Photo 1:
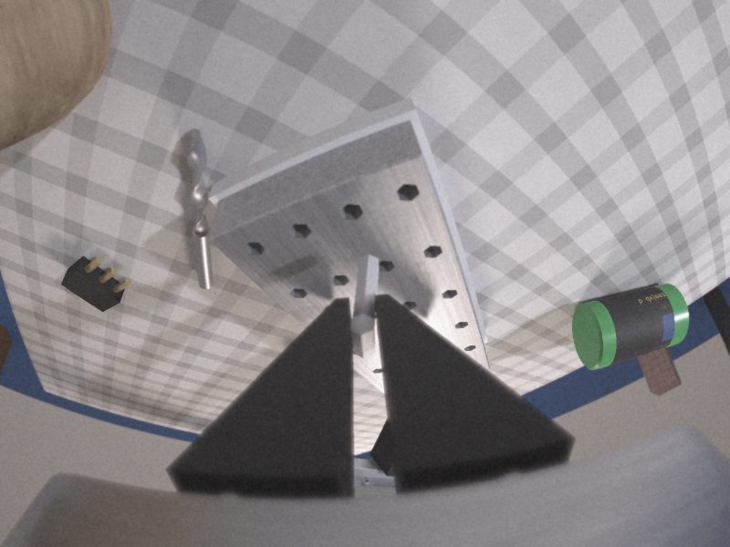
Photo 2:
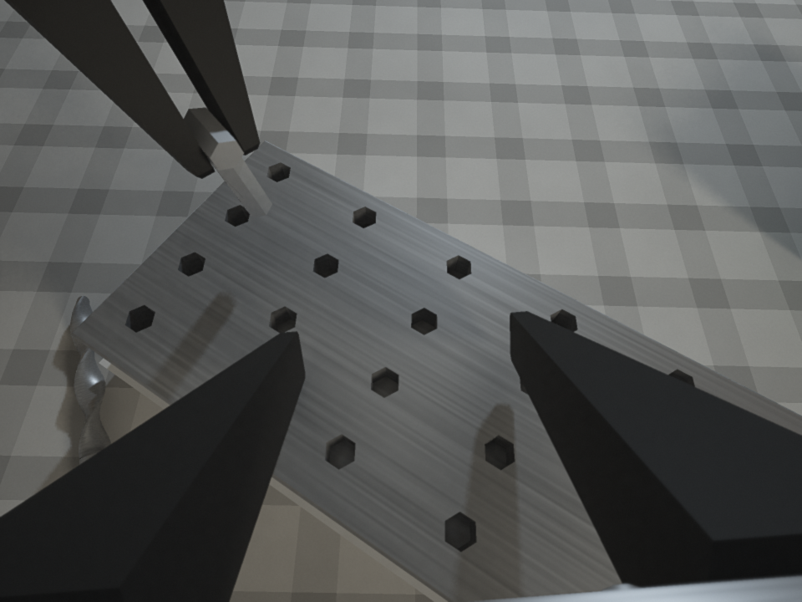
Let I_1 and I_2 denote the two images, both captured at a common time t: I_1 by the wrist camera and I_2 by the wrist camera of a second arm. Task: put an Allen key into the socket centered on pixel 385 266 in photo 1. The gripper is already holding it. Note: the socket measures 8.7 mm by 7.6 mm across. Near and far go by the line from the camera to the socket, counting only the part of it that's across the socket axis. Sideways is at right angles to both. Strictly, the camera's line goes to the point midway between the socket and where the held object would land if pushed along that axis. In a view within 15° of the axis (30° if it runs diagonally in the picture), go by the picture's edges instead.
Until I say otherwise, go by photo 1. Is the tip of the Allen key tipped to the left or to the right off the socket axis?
right

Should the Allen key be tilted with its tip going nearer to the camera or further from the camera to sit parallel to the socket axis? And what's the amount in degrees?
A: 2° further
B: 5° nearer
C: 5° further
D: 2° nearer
B

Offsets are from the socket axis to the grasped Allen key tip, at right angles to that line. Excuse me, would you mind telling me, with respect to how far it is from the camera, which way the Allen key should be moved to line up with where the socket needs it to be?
Farther from the camera

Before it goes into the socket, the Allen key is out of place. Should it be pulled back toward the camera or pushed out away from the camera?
Pushed out

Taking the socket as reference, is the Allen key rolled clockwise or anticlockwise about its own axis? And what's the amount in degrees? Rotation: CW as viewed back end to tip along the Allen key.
19° clockwise

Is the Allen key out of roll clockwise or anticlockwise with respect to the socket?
clockwise
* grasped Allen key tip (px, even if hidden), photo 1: (369, 261)
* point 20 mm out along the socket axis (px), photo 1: (390, 305)
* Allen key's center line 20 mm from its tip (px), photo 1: (365, 305)
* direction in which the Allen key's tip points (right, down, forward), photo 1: [0.08, -0.75, 0.66]
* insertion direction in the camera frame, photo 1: [-0.06, -0.80, 0.60]
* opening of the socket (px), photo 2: (326, 265)
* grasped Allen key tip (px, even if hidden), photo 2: (260, 208)
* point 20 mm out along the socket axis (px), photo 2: (316, 228)
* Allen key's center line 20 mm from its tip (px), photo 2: (227, 161)
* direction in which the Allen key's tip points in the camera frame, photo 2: [0.14, 0.41, 0.90]
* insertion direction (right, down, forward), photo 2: [-0.02, 0.43, 0.90]
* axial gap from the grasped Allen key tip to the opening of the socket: 13.2 mm
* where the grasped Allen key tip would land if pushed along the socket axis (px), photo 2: (270, 233)
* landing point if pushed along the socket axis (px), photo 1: (366, 235)
